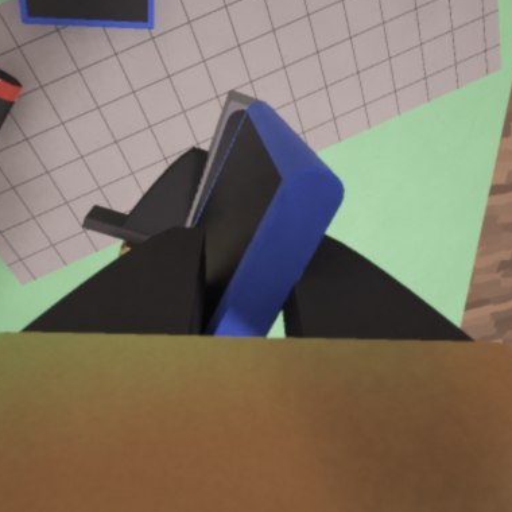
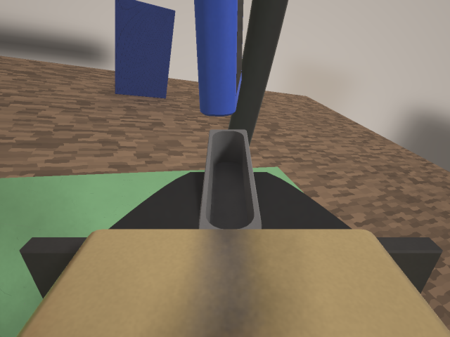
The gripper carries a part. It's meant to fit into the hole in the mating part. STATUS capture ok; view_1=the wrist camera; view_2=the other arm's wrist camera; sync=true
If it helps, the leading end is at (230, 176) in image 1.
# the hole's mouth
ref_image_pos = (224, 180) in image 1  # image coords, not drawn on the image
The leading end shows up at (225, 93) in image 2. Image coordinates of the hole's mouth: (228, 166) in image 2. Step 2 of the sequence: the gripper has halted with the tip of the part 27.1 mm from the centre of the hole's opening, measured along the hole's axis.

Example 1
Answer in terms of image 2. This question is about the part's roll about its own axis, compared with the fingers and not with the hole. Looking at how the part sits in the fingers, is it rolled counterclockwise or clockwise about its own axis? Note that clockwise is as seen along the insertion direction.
clockwise

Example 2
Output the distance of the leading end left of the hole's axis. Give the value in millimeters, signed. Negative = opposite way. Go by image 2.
1.5

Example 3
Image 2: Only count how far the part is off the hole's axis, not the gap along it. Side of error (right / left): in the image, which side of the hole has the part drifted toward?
Left

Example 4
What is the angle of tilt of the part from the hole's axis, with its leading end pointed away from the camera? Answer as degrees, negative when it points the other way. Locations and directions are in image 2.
-6

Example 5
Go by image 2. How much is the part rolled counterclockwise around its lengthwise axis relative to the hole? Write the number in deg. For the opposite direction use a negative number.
-5

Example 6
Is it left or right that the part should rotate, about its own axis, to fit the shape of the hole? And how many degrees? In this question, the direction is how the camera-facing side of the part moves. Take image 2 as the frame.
right, 5 degrees

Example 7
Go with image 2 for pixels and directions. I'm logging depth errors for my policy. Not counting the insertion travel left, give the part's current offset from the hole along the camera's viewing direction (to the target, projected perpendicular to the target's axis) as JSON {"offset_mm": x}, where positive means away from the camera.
{"offset_mm": 12.5}

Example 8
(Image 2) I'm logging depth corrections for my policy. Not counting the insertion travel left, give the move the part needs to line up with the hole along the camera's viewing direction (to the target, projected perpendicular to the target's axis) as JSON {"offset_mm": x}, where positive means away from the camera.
{"offset_mm": -12.5}
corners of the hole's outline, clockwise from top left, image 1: (232, 105), (267, 117), (216, 246), (185, 236)
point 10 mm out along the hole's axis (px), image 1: (223, 188)
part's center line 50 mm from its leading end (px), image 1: (236, 218)
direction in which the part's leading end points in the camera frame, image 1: [-0.03, -0.36, 0.93]
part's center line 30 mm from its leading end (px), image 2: (225, 3)
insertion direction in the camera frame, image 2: [0.00, 0.82, 0.57]
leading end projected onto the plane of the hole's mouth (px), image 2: (225, 151)
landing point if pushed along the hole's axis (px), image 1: (230, 155)

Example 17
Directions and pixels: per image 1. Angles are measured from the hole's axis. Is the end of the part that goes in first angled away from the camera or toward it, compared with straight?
away

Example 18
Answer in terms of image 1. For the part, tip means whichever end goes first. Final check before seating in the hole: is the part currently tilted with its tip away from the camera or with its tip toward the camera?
It is tilted with its tip 6° away from the camera.

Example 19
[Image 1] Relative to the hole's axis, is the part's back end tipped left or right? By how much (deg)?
right, 2 degrees

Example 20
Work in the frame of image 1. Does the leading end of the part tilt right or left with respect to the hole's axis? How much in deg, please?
left, 2 degrees

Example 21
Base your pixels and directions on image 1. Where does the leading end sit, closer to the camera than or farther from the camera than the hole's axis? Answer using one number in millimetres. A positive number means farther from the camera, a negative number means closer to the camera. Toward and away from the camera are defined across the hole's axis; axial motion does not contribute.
-12.3
